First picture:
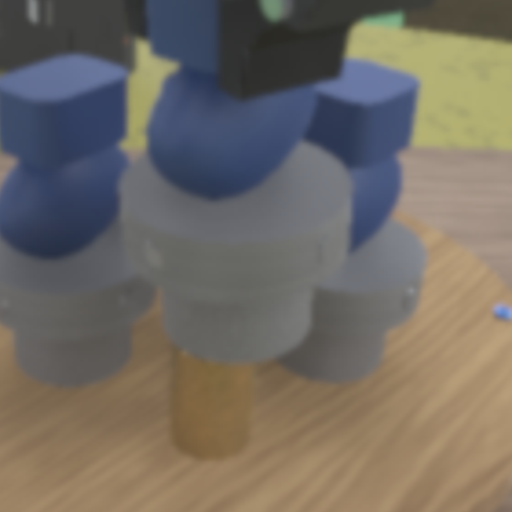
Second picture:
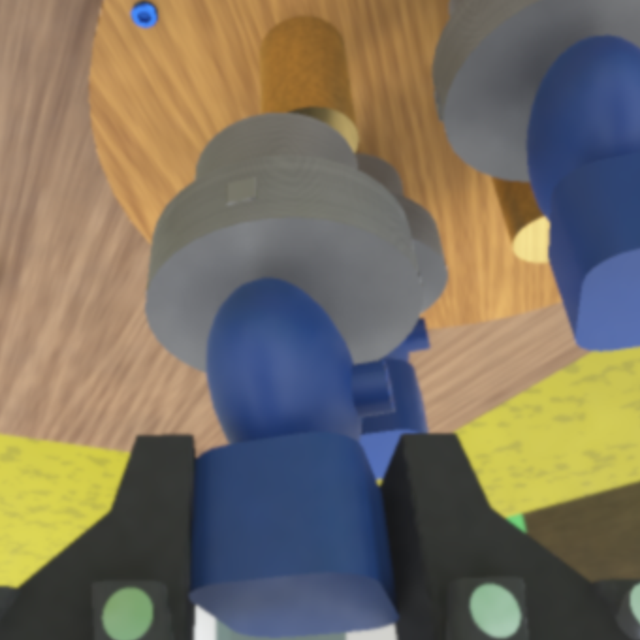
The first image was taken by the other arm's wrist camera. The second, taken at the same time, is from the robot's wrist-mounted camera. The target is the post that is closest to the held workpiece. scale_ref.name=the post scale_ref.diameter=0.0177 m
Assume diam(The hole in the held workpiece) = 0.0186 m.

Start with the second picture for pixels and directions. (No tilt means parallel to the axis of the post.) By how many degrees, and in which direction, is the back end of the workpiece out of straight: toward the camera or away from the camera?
4°, toward the camera
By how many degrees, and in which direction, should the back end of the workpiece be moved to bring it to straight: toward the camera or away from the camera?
4°, away from the camera
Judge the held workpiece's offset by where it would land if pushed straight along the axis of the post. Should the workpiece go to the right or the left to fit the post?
It should go to the right.
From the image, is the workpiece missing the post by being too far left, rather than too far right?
Yes
